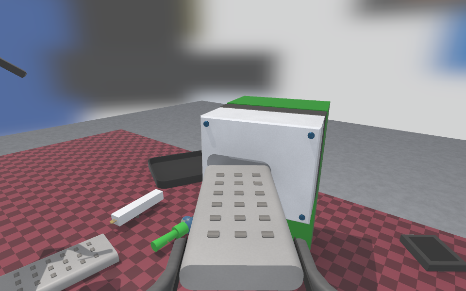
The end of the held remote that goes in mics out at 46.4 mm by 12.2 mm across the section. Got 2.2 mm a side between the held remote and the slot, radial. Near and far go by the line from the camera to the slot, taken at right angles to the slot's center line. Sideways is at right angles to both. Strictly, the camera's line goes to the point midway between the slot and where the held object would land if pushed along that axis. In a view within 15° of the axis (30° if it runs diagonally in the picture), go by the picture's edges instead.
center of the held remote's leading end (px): (237, 172)
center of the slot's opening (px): (237, 168)
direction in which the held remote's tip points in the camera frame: [0.00, -0.32, 0.95]
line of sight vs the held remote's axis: 24.5 degrees
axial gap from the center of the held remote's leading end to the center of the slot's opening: 8.6 mm
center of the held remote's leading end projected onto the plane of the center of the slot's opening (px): (241, 168)
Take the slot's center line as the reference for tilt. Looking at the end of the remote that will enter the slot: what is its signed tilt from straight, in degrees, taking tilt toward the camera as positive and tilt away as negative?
-14.0°
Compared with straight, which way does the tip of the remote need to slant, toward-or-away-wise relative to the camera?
Toward the camera
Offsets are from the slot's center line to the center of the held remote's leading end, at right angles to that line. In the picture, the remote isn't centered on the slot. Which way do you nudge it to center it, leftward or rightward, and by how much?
Leftward, 2.4 mm
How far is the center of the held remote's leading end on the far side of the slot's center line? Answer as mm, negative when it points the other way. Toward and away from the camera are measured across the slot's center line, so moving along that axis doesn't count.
-2.1
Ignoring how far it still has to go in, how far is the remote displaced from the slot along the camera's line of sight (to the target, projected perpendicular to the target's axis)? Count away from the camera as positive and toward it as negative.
-2.1 mm
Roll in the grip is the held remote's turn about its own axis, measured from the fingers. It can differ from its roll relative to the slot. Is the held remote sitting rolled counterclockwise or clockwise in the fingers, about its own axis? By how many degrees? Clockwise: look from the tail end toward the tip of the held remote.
0.0 degrees
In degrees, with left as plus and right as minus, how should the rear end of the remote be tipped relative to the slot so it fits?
+16.6°
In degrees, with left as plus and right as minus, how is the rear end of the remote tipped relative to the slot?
-16.6°
